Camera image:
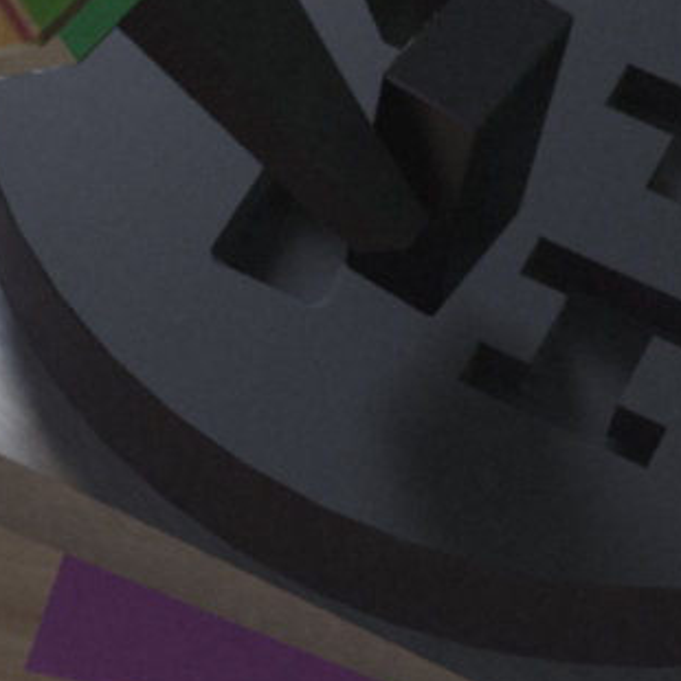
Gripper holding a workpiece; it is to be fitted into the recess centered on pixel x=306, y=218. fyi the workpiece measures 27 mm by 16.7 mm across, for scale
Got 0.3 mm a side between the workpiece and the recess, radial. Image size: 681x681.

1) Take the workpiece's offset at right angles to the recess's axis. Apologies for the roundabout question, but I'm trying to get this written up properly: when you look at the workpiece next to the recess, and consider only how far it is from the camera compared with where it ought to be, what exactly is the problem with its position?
It's too close to the camera
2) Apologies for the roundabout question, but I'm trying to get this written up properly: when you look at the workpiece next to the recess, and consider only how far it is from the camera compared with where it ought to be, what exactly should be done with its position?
Move it farther from the camera
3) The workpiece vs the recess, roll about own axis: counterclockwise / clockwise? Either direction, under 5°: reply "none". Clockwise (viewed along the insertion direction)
Clockwise
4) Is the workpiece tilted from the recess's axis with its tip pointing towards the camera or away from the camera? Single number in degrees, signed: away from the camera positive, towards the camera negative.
1
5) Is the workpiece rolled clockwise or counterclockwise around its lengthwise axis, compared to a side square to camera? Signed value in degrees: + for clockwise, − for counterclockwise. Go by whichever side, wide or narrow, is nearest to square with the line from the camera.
22
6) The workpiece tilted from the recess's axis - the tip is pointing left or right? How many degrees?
0°
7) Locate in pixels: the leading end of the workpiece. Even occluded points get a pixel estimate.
(432, 237)
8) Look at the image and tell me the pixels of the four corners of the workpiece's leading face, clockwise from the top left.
(435, 161), (517, 210), (429, 317), (346, 265)
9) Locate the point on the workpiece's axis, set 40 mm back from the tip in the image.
(471, 77)
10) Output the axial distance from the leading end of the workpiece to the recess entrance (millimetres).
11.0 mm
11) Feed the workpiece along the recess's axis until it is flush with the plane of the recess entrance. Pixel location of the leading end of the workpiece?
(422, 279)
